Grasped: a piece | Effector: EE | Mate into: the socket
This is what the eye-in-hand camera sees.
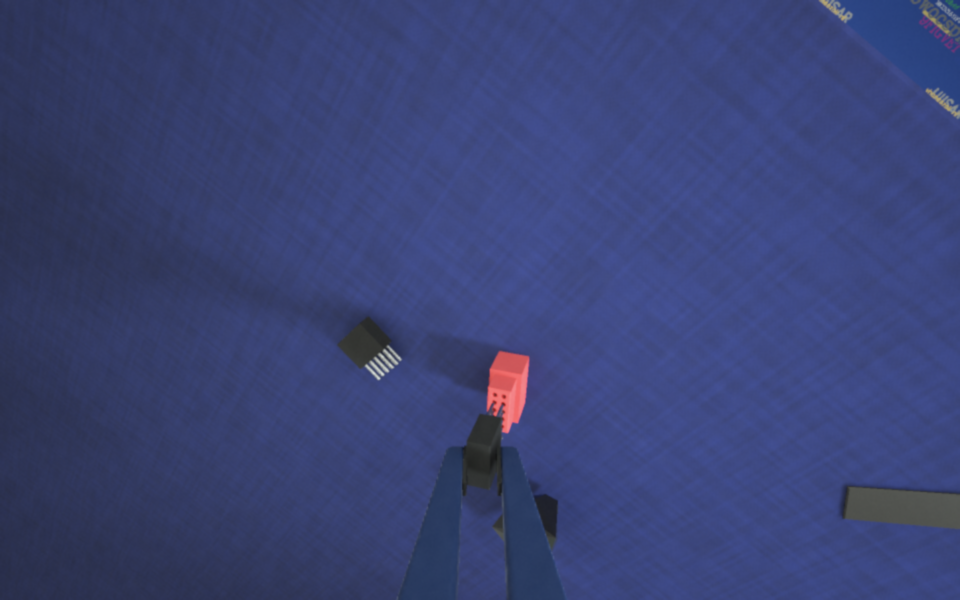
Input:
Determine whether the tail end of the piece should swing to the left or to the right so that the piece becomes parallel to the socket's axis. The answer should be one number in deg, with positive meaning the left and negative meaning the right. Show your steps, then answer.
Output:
Tip at [497, 420]
20 mm back along its center line: [482, 456]
If it were straight, that would be at [482, 456]
The difference has a component of 0.0 px to the right
At about 2.99 px/mm, that's 0.0 / 2.99 = 0.0 mm
Its tail end leans asin(0.0 / 20) = 0° that way
Final answer: 0
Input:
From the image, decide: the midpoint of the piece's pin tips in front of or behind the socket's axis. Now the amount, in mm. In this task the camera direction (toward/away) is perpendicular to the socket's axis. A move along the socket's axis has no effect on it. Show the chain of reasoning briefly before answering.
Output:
Tip at [497, 420], socket at [497, 411]
Gap along the axis ≈ 6.5 mm
Pushed straight in, it lands at [501, 410]
Its miss has a component of 1.9 px toward the viewer
Scale that way ≈ 2.05 px/mm
Offset = 1.9 / 2.05 = 0.9 mm
Final answer: In front, 0.9 mm
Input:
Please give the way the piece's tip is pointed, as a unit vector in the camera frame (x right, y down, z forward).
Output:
[0.28, -0.38, 0.88]
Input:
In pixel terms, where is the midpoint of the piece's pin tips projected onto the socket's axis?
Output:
[493, 421]
